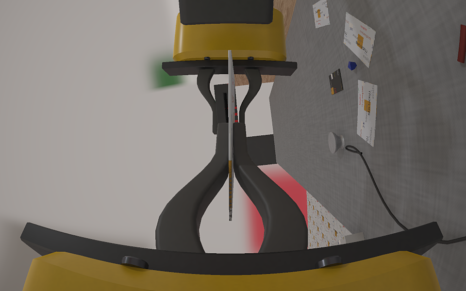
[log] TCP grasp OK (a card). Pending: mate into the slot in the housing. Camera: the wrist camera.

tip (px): (234, 119)
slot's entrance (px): (228, 129)
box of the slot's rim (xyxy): [223, 93, 233, 164]
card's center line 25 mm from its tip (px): (233, 122)
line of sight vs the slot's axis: 11°
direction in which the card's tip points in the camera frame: [0.03, -0.19, 0.98]
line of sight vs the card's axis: 4°

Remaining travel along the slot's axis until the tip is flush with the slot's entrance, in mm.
Unclear when looking along the axis: roughly 0 to 18 mm. A look from the side would help.
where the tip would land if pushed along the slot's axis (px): (233, 116)
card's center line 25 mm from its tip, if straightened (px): (234, 125)

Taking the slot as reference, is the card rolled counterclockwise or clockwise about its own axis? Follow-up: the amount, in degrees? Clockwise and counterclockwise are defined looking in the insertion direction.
5° clockwise

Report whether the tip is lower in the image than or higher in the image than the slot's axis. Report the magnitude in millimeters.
9.7 mm higher

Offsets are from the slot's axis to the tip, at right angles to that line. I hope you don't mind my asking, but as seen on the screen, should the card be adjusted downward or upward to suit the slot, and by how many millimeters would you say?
Downward, 9.7 mm

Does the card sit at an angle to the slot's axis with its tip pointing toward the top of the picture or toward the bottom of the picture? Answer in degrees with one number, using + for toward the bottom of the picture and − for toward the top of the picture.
3

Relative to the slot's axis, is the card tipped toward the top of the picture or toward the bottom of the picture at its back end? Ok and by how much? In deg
3° up

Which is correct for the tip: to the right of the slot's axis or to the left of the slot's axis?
right

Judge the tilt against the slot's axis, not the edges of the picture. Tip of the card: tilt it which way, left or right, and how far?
2° to the left
